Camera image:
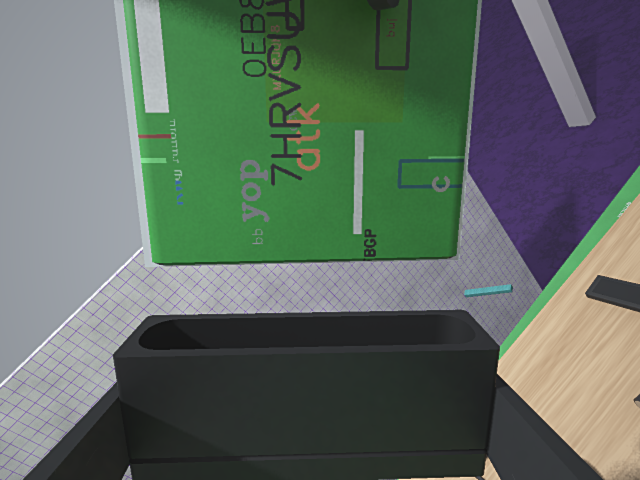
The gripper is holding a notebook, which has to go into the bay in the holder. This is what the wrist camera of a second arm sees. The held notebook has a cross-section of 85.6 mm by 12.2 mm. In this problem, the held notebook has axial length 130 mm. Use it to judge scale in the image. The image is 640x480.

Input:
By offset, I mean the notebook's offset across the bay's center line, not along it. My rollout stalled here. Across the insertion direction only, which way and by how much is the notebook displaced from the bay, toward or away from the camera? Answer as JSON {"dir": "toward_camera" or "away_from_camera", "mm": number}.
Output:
{"dir": "away_from_camera", "mm": 7.9}
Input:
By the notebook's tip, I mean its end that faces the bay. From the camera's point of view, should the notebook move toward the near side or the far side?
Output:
Toward the near side.
